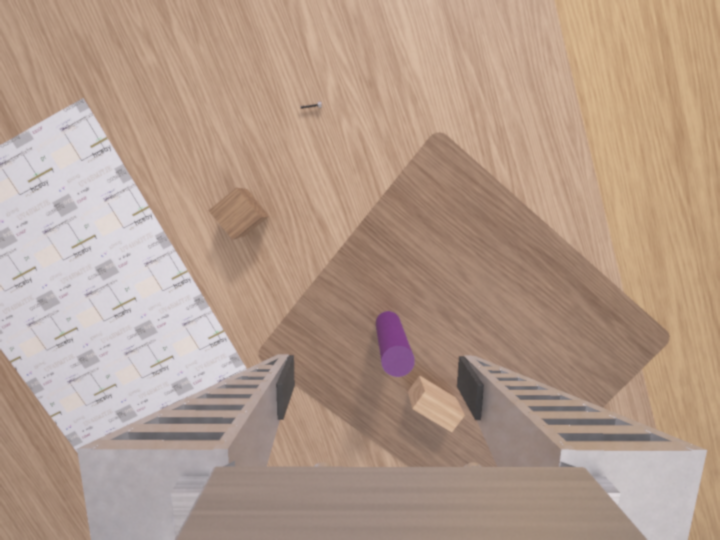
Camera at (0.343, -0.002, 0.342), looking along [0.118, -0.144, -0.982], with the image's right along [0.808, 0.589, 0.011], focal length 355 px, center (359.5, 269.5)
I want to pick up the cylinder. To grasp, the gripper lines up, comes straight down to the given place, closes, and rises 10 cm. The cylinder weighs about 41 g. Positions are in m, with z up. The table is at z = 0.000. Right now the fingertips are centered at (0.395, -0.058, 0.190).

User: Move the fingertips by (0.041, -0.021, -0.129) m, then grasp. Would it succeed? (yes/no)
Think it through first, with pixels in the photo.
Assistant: Open fingertips: (347, 343) and (436, 344)
Their height above the table: 0.061 m
Way in: clear.
The fingers overlap it by 0.027 m from their tips.
Width at the pads: 0.025 m
Once gripped, the pads press on it head-on.
Weight: about 41 g
Center of mass: (392, 339), 0.003 m horizontally from the middle of where it's gripped
The pads can hold that.
Answer: yes
